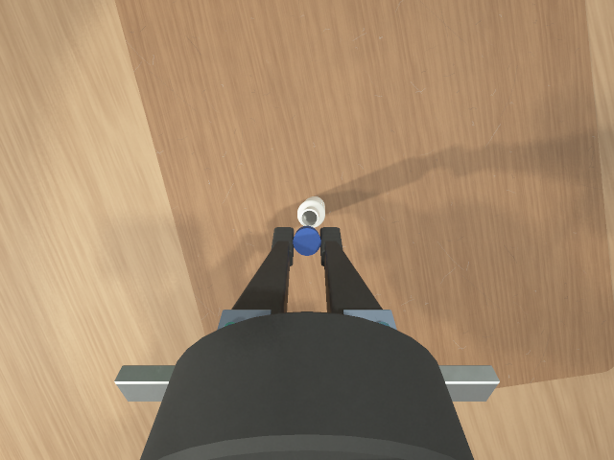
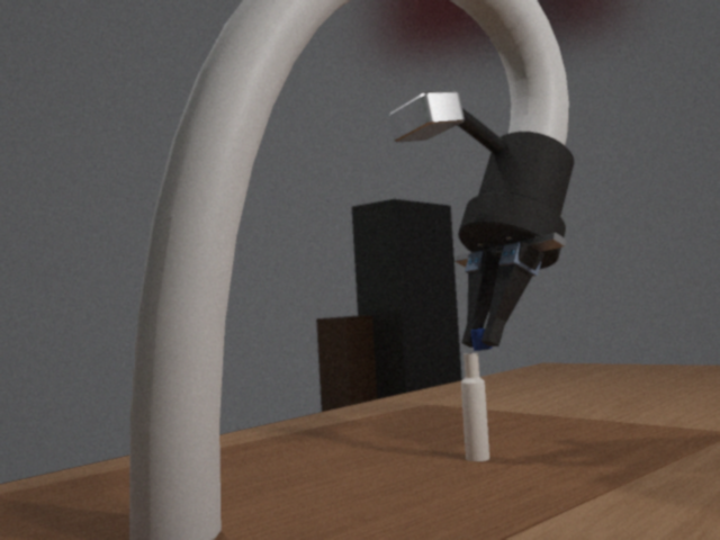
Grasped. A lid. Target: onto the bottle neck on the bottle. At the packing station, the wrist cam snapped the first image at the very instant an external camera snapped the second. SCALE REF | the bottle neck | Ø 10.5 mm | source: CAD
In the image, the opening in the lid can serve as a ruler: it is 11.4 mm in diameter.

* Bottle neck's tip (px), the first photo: (309, 218)
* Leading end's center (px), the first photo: (307, 238)
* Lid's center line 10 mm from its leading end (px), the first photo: (307, 240)
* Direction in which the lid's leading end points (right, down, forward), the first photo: [0.00, -0.08, 1.00]
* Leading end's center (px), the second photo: (482, 349)
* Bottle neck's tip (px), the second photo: (470, 353)
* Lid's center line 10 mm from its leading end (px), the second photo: (480, 336)
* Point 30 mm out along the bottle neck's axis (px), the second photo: (468, 314)
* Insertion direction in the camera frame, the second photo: [0.06, 1.00, -0.05]
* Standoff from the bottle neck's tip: 0.0020 m
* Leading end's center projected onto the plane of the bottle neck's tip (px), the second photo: (483, 352)
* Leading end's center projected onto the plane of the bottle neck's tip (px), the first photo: (307, 237)

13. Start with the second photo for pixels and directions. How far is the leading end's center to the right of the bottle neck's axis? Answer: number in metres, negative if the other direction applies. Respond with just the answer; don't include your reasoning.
0.0093

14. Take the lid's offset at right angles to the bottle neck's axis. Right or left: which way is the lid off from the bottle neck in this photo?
It's off to the right.

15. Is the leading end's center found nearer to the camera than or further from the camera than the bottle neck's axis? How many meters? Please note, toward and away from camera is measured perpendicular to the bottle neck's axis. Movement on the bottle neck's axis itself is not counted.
0.0060 m further

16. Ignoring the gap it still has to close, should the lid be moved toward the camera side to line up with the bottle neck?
Yes

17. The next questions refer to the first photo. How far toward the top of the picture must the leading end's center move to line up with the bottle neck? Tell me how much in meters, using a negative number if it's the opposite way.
0.0110
